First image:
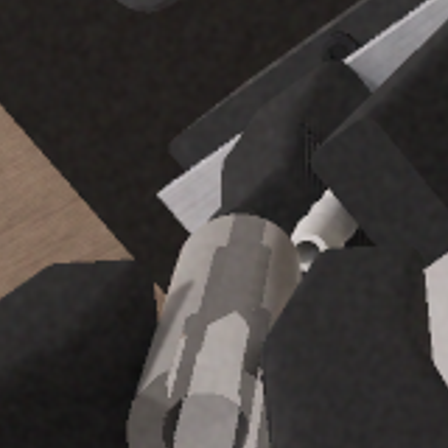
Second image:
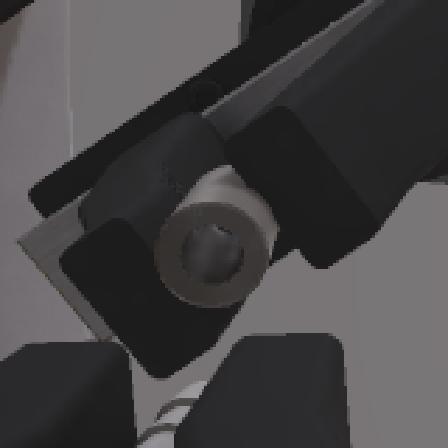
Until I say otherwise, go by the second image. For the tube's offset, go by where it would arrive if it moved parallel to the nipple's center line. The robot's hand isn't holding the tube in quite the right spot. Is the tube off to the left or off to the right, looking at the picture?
It's off to the left.
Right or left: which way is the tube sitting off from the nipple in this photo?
left
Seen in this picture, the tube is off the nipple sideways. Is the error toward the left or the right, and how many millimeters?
Toward the left, 4.6 mm
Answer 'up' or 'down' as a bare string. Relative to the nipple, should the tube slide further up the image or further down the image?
down
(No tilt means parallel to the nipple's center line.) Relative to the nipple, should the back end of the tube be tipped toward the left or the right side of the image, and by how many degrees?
Toward the right side, 8 degrees
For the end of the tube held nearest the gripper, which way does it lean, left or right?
left
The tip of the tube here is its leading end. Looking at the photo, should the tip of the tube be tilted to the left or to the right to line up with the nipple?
To the left.
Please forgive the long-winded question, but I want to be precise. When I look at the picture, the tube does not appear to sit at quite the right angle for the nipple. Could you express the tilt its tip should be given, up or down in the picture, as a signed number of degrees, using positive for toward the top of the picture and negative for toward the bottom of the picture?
-6°
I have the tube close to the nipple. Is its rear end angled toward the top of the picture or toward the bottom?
Bottom
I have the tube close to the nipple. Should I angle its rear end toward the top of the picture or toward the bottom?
Top
